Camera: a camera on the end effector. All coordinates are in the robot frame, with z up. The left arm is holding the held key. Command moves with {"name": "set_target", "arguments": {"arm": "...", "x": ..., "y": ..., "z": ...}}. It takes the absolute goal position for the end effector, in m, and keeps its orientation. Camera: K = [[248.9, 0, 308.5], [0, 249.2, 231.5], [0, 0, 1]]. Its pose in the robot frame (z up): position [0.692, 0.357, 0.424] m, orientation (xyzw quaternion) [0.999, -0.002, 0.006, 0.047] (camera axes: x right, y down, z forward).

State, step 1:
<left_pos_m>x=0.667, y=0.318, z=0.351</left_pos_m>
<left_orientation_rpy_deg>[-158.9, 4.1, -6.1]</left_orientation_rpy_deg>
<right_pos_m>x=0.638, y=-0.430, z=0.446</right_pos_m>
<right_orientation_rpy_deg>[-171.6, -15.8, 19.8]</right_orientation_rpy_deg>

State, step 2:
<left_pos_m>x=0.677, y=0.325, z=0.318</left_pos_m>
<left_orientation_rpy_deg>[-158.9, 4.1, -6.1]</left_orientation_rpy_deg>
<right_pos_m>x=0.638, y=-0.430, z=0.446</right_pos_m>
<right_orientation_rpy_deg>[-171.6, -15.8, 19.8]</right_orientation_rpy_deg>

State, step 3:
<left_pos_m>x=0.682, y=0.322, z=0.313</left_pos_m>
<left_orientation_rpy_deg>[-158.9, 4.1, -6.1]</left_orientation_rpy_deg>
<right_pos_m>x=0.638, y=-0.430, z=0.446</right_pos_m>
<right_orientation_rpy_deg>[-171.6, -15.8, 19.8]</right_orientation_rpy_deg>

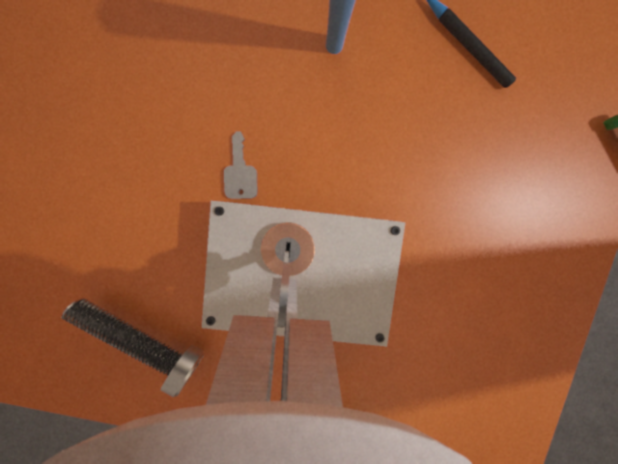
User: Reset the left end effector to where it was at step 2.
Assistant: {"name": "set_target", "arguments": {"arm": "left", "x": 0.677, "y": 0.325, "z": 0.318}}
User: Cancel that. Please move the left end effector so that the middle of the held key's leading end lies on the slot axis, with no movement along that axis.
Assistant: {"name": "set_target", "arguments": {"arm": "left", "x": 0.682, "y": 0.323, "z": 0.313}}
